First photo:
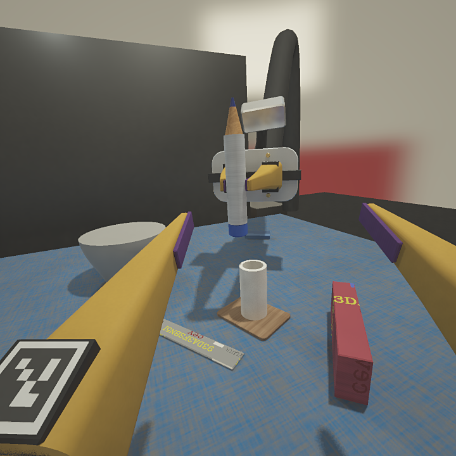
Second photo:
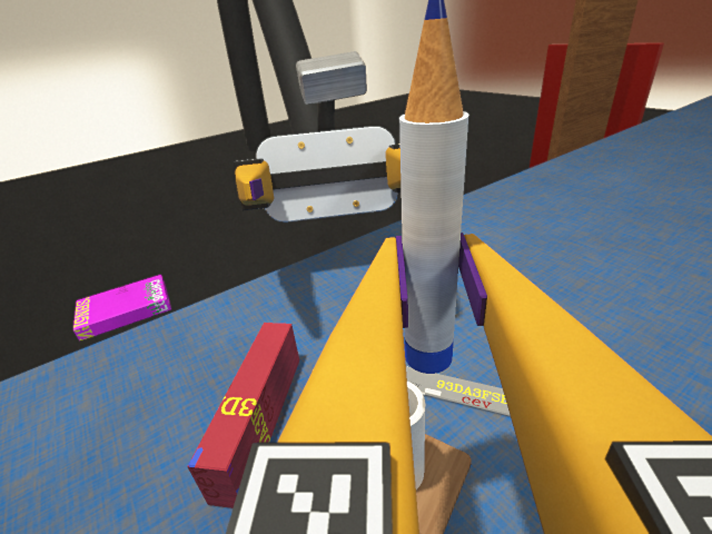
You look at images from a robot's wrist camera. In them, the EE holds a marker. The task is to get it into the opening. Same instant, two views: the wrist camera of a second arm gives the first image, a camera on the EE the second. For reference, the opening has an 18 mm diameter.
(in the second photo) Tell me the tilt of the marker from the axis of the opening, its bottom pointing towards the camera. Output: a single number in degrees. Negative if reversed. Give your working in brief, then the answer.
Bottom at (428, 358)
50 mm back along its center line: (431, 228)
If it were straight, that would be at (431, 228)
The difference has a component of 0.0 px closer to the camera
At about 1.65 px/mm, that's 0.0 / 1.65 = 0.0 mm
Its back end leans asin(0.0 / 50) = 0° that way
So: 0

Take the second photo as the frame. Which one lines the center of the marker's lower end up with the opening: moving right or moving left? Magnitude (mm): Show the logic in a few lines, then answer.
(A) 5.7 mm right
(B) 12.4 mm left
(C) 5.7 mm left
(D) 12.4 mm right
Bottom at (428, 358), opening at (394, 401)
Gap along the axis ≈ 26.2 mm
Pushed straight in, it lands at (427, 407)
Its miss has a component of 32.5 px right
Scale that way ≈ 2.62 px/mm
Offset = 32.5 / 2.62 = 12.4 mm
So: B

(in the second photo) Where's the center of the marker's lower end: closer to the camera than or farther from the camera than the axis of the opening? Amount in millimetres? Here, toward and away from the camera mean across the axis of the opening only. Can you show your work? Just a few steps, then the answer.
The second photo: bottom at (428, 358), opening at (394, 401)
The first photo: bottom at (238, 234), opening at (252, 265)
Let g be the gap along the axis, d the offset away from the second photo's camera, and s the offset to the right in the second photo
s ≈ 12.4 mm
In the second photo it looks 14.1 mm out along the axis: 0.63 g + 0.78 d - 0.05 s = 14.1
In the first photo it looks 25.9 mm out along the axis: 0.91 g - 0.4 d + 0.09 s = 25.9
Solving: g = 26.2 mm, d = -2.3 mm
So: closer, 2.3 mm
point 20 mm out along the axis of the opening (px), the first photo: (252, 243)
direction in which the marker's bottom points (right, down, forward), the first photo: [0.05, 0.96, 0.27]
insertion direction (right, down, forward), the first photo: [0.05, 0.96, 0.27]
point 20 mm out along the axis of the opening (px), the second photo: (393, 365)
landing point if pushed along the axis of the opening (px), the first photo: (239, 262)

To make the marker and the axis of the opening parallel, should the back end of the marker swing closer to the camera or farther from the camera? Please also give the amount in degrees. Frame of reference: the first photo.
0°
